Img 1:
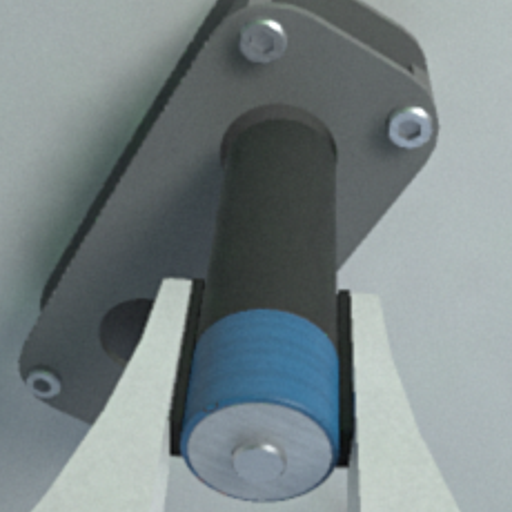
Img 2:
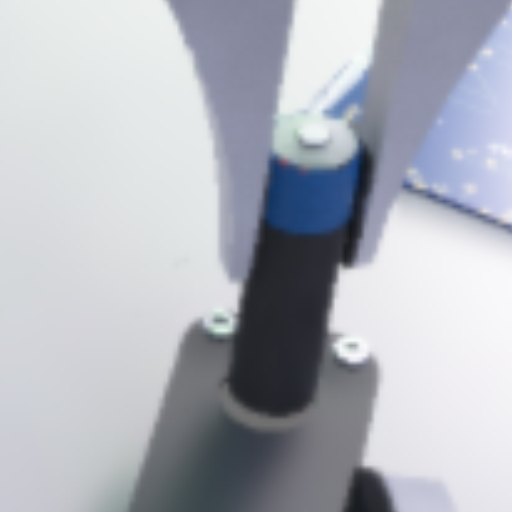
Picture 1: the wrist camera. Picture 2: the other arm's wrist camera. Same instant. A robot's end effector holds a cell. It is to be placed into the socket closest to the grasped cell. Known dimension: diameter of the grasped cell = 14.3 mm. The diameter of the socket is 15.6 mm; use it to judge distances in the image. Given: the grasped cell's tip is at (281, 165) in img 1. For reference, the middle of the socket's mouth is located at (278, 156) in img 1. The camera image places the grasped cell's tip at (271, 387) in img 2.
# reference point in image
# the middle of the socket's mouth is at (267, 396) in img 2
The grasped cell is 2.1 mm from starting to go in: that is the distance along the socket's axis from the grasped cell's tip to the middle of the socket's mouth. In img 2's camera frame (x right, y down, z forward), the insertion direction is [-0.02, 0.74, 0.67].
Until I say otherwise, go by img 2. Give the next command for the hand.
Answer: It's lined up and straight, so guide it straight in.

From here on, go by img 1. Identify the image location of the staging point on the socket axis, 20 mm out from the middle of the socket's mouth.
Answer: (271, 244)

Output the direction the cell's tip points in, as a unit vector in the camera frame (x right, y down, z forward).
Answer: [-0.01, -0.57, 0.82]

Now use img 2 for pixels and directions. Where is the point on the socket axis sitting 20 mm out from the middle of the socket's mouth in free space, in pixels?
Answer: (282, 304)

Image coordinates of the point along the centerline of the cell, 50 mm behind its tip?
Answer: (312, 140)

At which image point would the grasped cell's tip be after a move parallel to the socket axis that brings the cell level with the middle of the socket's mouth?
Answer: (270, 396)

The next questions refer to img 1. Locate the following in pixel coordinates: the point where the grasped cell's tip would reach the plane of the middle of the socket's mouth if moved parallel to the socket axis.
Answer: (281, 157)
